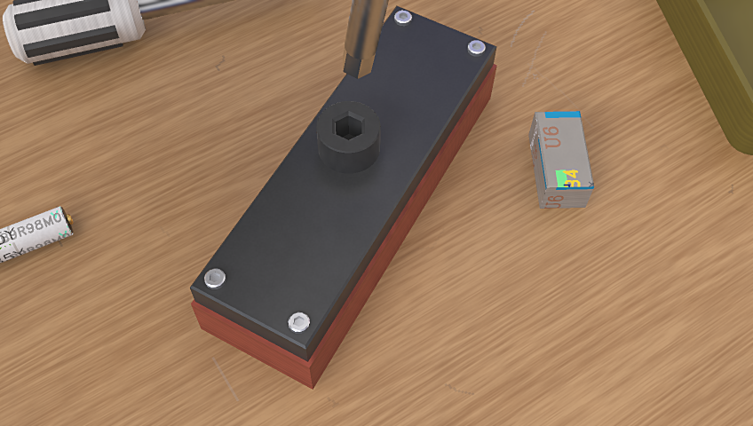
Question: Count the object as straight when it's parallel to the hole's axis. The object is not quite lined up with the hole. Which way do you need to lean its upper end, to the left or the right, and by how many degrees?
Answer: To the left, 7°
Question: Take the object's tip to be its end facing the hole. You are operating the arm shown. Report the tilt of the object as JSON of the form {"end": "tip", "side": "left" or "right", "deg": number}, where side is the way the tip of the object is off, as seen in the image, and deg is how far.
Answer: {"end": "tip", "side": "left", "deg": 7}
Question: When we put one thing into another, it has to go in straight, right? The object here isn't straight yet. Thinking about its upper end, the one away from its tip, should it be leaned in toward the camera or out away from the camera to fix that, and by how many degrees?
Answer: Out away from the camera, 7 degrees.
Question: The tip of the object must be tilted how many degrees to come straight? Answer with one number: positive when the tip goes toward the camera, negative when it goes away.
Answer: +7°
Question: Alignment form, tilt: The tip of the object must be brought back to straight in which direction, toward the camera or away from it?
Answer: The tip must be brought back 7° toward the camera.
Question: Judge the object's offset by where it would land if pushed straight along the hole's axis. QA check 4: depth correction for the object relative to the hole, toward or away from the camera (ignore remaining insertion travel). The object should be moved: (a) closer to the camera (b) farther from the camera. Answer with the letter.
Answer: b
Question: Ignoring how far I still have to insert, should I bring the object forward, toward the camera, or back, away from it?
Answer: I should bring it back.
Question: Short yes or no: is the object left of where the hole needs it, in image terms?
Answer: No
